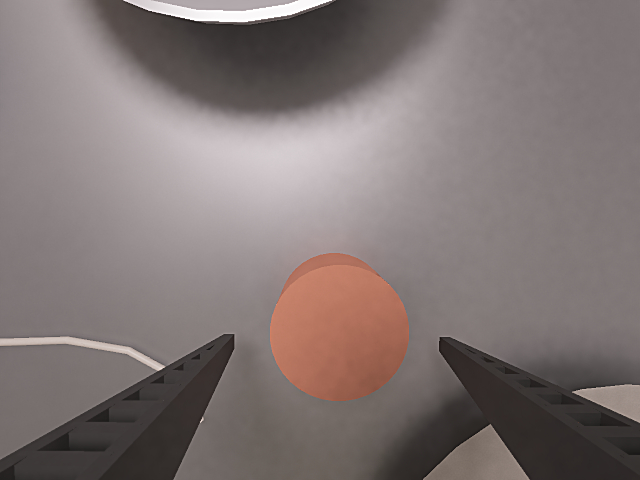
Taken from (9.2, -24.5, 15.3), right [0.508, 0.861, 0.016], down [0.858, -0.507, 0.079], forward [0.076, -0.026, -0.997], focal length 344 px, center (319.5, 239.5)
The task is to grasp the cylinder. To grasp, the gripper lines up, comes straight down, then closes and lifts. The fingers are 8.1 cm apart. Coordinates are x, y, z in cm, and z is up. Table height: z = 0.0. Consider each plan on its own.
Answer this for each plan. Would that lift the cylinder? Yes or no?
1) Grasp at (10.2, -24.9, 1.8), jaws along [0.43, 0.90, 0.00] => No
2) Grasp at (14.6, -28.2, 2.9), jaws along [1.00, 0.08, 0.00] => No
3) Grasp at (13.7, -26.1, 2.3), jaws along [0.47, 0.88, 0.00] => Yes
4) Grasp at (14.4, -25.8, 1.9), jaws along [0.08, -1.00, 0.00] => Yes
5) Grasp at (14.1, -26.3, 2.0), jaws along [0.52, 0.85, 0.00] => Yes
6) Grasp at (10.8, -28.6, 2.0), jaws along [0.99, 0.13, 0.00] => No
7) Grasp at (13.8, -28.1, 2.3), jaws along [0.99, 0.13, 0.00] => No
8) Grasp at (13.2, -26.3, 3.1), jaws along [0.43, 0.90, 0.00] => Yes
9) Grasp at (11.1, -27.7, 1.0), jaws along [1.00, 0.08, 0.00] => No
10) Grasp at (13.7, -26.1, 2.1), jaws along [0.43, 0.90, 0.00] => Yes
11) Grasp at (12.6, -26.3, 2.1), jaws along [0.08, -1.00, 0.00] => Yes
